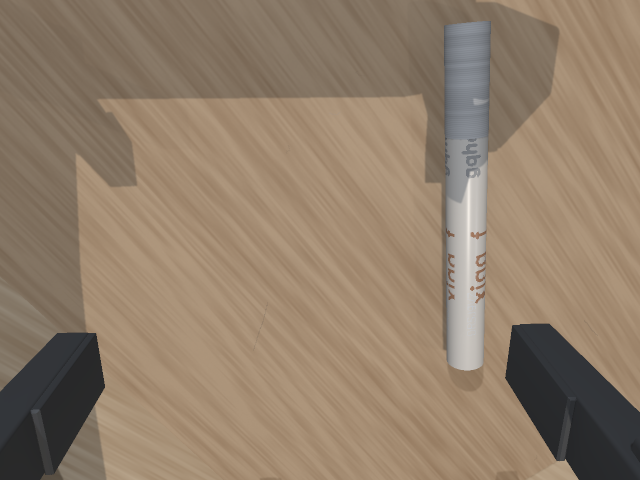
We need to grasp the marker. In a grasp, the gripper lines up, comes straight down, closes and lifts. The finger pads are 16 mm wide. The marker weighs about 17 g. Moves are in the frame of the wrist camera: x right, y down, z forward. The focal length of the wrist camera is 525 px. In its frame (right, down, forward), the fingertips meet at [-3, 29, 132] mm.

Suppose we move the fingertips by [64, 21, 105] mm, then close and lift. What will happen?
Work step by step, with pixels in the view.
Open fingertips: [340, 352] and [565, 347]
Their height above the table: 5 mm
Way in: clear.
The fingers overlap it by 11 mm from their tips.
Width at the pads: 16 mm
Once gripped, the pads press on it head-on.
Weight: about 17 g
Center of mass: [465, 209], 67 mm horizontally from the middle of where it's gripped
The pads can hold that.
Answer: It's held firmly, and lifts cleanly.
